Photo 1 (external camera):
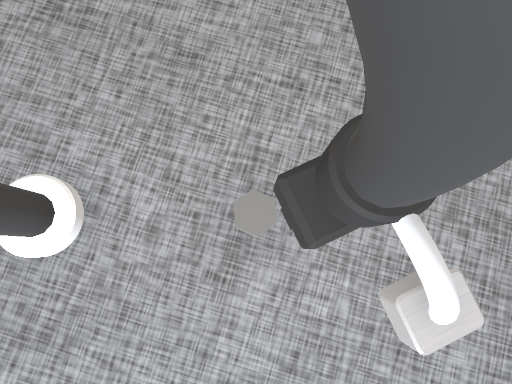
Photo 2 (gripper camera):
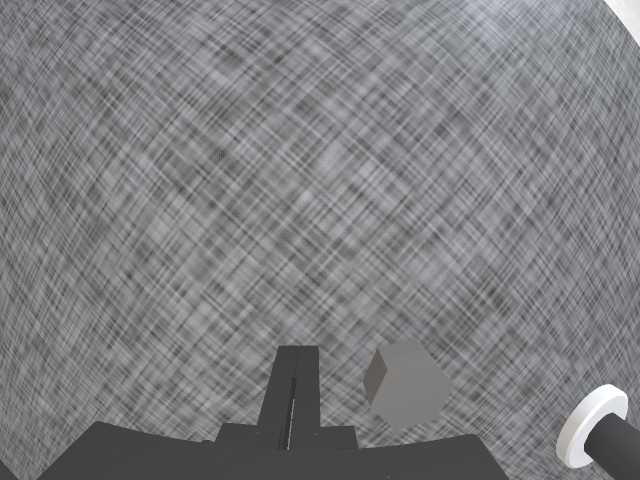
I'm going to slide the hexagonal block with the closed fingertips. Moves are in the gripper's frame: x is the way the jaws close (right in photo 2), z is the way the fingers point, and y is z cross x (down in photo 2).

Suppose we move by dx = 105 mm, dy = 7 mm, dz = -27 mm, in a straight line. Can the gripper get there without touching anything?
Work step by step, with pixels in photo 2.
Path of the gripper's tip: [298, 355] to [493, 374]
Height above the table: 18 mm to 44 mm
After 37 mm, a finger hits the hexagonal block at [385, 377].
Answer: No

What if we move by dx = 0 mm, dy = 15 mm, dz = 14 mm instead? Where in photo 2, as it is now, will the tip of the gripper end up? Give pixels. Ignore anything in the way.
[300, 367]
